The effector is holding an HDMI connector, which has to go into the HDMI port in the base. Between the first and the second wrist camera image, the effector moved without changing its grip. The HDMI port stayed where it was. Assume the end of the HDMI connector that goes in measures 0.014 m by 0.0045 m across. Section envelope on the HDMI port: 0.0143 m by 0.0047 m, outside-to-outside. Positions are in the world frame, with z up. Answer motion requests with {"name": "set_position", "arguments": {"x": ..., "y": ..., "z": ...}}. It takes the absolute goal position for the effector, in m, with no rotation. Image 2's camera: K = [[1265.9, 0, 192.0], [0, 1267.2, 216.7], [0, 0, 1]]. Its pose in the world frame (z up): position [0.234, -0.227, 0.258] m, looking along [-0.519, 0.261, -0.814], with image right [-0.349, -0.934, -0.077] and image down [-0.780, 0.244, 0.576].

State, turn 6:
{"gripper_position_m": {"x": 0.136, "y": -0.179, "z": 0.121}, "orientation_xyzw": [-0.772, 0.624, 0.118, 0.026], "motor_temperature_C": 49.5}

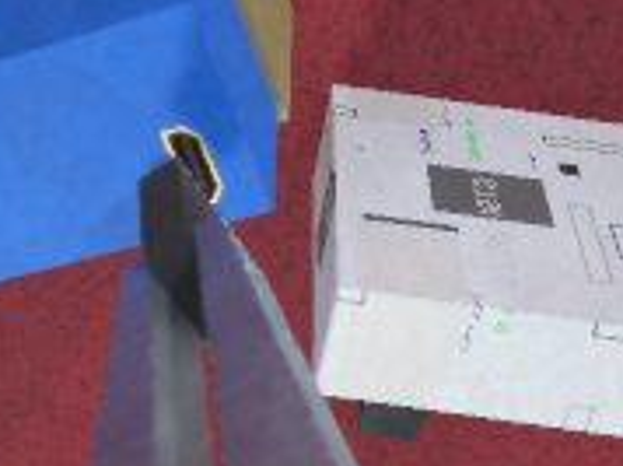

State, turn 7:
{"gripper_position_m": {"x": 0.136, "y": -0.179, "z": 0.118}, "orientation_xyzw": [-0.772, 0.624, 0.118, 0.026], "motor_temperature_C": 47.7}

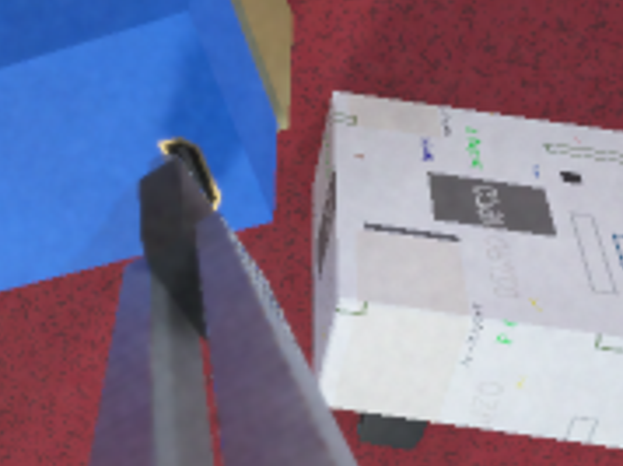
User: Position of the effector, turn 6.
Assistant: {"x": 0.136, "y": -0.179, "z": 0.121}
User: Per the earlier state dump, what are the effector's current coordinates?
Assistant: {"x": 0.136, "y": -0.179, "z": 0.118}
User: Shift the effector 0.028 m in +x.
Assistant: {"name": "set_position", "arguments": {"x": 0.164, "y": -0.179, "z": 0.118}}
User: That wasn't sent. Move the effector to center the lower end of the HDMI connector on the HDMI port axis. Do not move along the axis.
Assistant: {"name": "set_position", "arguments": {"x": 0.135, "y": -0.180, "z": 0.118}}
